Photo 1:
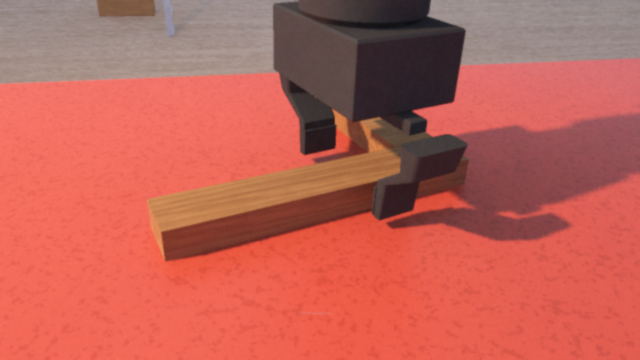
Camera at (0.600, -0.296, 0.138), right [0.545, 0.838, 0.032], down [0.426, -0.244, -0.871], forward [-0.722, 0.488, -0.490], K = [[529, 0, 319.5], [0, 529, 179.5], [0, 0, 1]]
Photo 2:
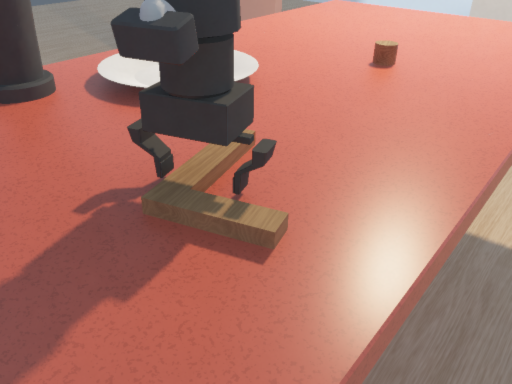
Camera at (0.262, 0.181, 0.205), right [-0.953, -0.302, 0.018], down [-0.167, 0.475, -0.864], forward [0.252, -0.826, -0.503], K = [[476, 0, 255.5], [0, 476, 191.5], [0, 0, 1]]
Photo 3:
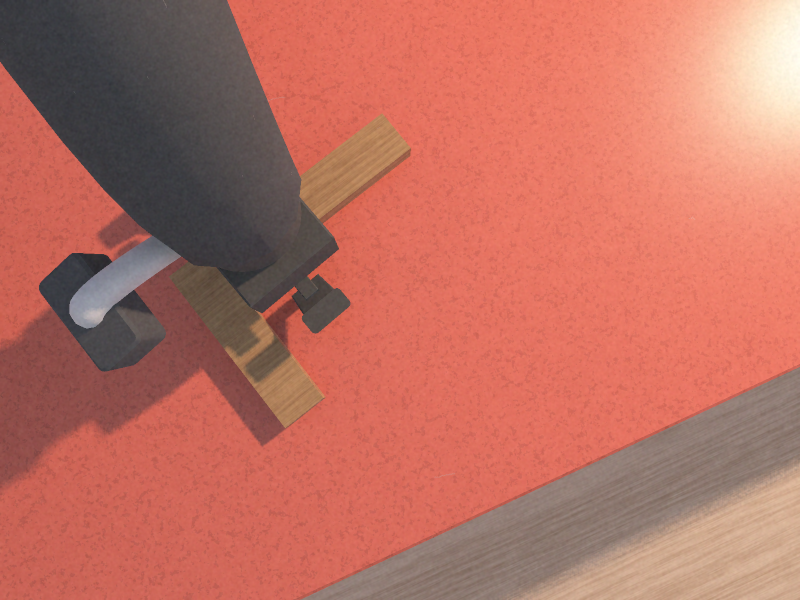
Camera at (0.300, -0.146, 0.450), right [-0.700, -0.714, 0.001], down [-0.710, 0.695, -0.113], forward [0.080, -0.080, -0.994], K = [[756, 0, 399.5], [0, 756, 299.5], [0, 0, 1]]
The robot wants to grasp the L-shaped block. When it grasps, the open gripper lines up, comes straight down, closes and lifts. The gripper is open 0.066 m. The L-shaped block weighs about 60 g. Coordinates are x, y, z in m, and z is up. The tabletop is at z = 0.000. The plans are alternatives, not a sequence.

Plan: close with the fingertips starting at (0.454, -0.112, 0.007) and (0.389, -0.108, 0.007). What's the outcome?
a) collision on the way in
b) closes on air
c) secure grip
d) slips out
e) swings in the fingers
a

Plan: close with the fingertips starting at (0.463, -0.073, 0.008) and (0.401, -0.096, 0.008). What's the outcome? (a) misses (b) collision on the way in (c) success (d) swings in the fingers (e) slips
b

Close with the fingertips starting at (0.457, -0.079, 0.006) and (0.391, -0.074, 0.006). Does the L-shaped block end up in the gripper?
No
